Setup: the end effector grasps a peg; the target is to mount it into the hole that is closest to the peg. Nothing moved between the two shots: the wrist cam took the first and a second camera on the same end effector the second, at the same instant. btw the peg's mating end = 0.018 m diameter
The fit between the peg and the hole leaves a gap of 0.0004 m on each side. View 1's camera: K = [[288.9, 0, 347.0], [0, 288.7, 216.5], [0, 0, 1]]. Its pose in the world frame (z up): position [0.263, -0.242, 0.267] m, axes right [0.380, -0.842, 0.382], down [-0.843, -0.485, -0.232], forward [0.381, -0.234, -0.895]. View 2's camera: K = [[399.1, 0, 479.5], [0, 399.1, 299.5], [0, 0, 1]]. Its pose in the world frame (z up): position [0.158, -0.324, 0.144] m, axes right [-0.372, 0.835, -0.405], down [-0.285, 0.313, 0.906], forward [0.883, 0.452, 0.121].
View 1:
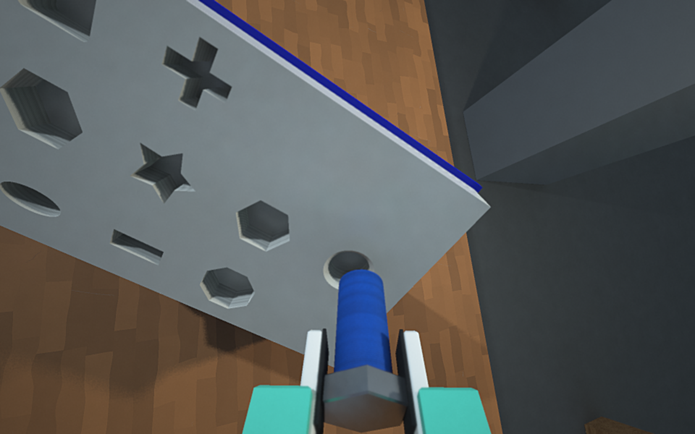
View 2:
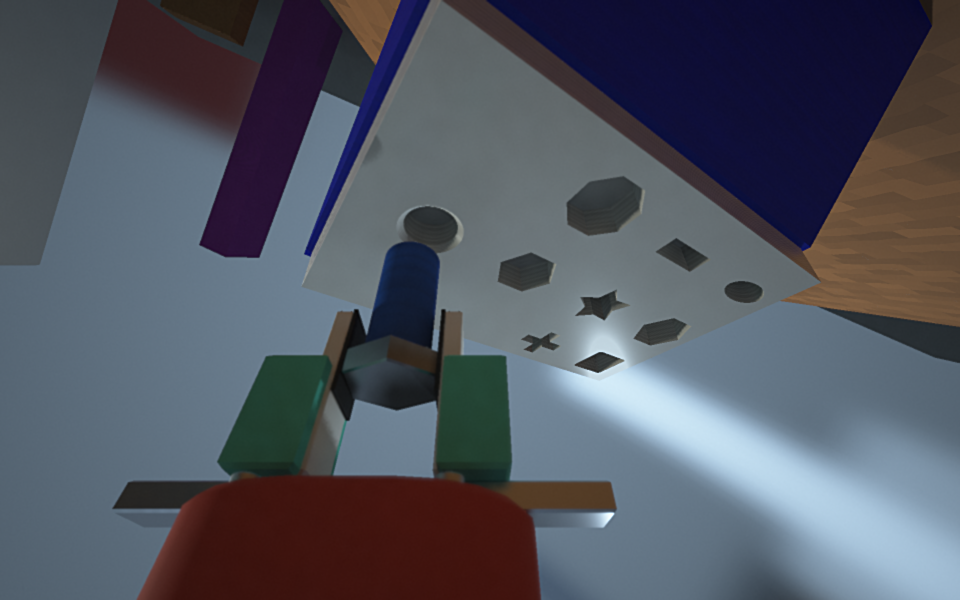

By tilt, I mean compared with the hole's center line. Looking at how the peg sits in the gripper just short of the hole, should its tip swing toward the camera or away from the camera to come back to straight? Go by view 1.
Its tip should swing 7° away from the camera.
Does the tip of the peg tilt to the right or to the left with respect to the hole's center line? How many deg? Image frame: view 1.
0 deg
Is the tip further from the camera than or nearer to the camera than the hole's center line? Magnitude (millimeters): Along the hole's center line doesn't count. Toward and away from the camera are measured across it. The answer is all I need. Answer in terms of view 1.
nearer, 2.4 mm
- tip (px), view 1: [360, 285]
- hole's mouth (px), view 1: [348, 271]
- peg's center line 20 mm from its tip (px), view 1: [362, 329]
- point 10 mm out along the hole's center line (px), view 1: [348, 286]
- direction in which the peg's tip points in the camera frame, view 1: [0.02, -0.57, 0.82]
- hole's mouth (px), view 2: [430, 231]
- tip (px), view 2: [412, 262]
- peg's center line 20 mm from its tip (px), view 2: [405, 308]
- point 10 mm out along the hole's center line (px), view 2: [428, 253]
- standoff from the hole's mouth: 11.9 mm
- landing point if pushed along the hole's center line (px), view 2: [416, 236]
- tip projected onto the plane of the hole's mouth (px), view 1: [360, 267]
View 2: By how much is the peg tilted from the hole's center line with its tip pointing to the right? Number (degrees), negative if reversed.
1
